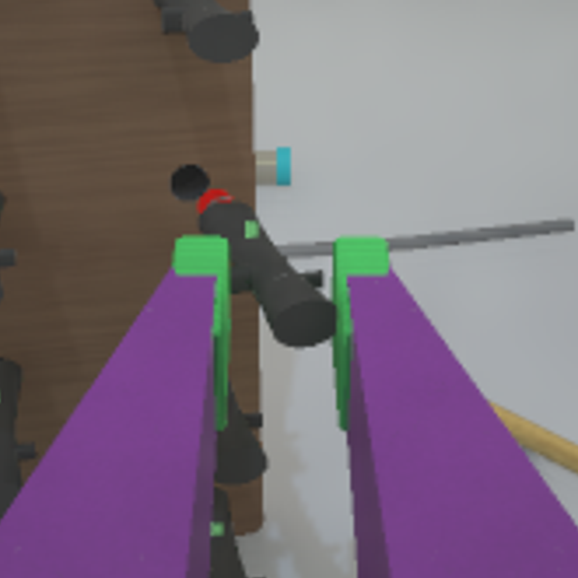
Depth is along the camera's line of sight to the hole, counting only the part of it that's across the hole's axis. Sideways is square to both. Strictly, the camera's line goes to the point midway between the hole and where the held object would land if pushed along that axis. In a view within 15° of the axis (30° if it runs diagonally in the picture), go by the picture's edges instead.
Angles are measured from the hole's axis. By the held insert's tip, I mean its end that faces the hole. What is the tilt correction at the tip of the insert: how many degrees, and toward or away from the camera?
2° away from the camera

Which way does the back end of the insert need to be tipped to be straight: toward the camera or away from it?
The back end needs to be tipped toward the camera.

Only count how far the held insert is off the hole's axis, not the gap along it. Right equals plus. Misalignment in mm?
2 mm

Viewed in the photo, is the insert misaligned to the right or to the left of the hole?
Right

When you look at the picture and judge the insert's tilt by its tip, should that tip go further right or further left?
The tip should go further right.
